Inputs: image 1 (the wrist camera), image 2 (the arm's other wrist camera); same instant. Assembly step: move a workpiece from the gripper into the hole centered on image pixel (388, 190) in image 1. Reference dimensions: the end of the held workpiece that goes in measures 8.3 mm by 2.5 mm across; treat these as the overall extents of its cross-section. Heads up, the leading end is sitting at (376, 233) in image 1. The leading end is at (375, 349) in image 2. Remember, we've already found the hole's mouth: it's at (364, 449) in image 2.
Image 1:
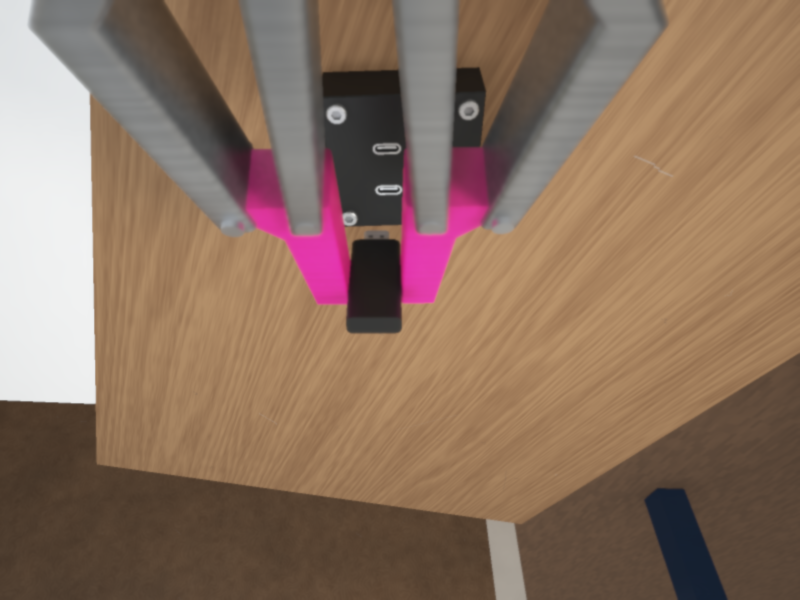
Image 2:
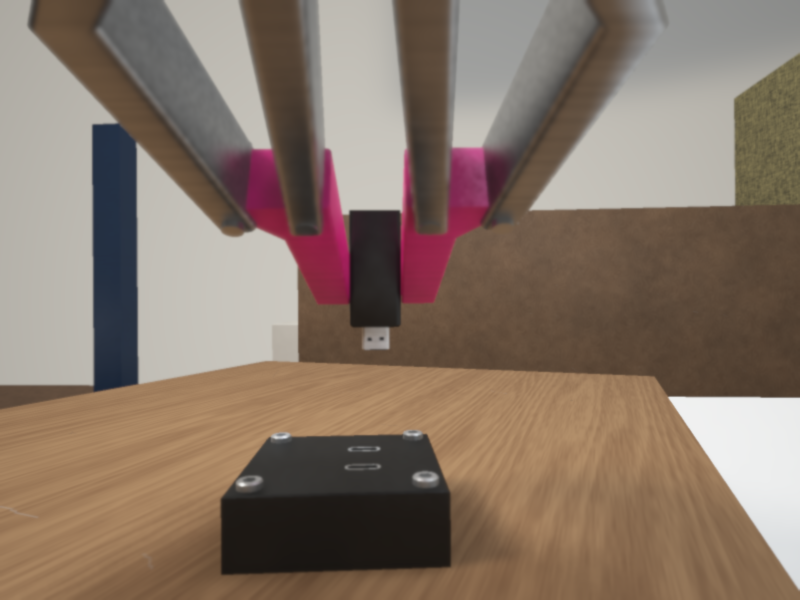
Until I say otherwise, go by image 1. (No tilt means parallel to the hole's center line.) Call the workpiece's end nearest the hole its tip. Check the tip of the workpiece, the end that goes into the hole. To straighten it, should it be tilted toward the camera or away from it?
Toward the camera

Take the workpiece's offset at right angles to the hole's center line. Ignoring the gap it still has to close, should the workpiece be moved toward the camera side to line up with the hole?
No

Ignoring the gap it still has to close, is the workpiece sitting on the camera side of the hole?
Yes

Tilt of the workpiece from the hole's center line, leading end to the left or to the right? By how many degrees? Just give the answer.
0 degrees

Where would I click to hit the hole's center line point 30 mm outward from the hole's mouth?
(389, 242)

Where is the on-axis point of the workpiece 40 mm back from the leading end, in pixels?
(374, 321)

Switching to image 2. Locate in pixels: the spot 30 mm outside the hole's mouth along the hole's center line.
(363, 352)

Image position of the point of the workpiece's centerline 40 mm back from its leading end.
(375, 215)

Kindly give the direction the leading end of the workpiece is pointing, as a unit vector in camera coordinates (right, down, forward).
[0.00, 1.00, 0.05]

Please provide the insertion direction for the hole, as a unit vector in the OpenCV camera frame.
[0.01, 1.00, 0.00]

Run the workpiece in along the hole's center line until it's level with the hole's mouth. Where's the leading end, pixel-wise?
(376, 454)

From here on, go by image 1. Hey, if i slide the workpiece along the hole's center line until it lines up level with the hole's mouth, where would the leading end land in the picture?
(377, 177)

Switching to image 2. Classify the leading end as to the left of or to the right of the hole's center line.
Right
